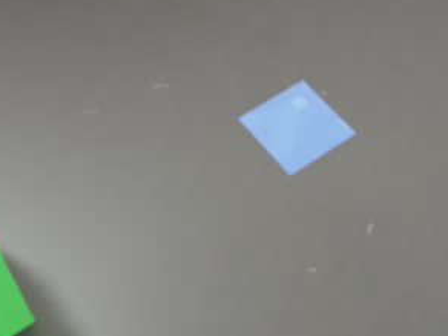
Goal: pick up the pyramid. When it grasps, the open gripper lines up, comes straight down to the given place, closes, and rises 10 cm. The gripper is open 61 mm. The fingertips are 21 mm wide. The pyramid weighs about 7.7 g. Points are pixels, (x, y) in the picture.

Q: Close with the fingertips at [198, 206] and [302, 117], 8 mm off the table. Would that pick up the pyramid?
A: No.
